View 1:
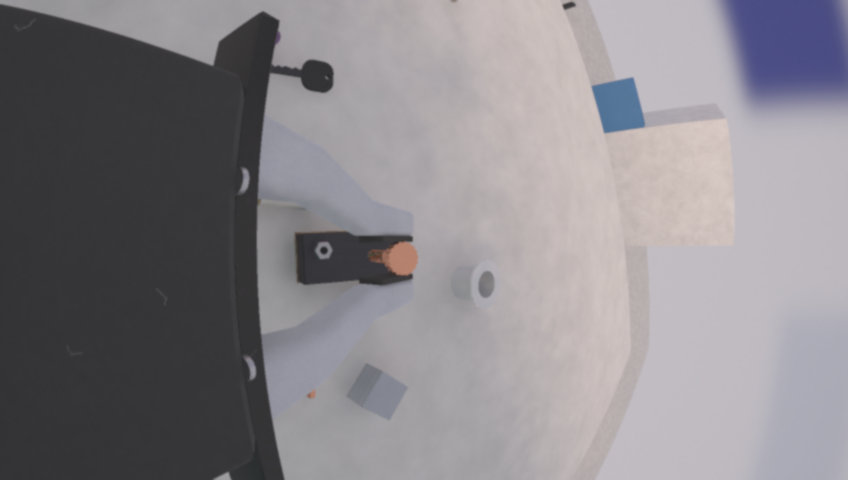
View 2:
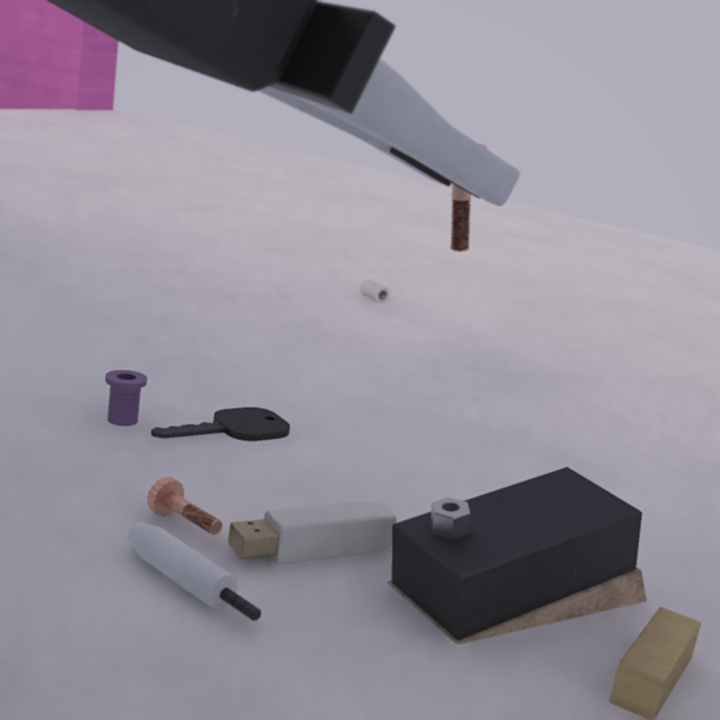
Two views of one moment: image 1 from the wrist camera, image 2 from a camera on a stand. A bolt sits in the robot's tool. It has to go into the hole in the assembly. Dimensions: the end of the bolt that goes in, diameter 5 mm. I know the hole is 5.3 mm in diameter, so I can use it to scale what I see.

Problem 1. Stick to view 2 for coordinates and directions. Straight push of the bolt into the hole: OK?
Yes. It's lined up and straight, so slide it straight in.
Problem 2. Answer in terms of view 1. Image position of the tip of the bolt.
[373, 255]
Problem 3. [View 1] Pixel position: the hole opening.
[324, 250]
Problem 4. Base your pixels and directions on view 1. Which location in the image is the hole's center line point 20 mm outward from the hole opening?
[333, 251]
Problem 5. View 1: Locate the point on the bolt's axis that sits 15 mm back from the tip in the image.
[389, 257]
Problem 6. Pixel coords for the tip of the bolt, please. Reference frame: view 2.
[459, 249]
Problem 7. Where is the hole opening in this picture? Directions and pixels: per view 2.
[450, 507]
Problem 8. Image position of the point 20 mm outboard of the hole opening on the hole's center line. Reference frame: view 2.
[452, 443]
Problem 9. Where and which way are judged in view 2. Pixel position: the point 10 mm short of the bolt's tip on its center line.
[460, 211]
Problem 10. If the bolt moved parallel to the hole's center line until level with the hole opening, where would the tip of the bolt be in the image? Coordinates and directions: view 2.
[450, 507]
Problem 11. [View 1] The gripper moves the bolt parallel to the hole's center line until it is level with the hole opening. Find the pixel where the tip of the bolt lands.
[324, 250]
